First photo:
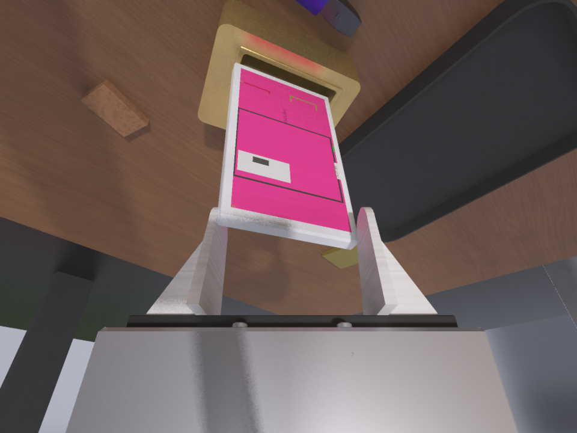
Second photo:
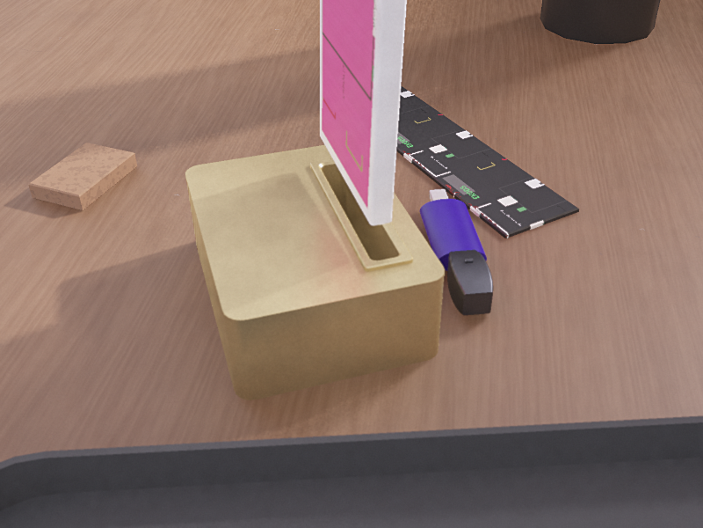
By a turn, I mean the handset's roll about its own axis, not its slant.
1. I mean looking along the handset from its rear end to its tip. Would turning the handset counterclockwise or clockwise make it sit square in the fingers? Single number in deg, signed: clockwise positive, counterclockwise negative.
-23.7
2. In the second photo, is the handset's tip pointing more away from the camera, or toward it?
Away
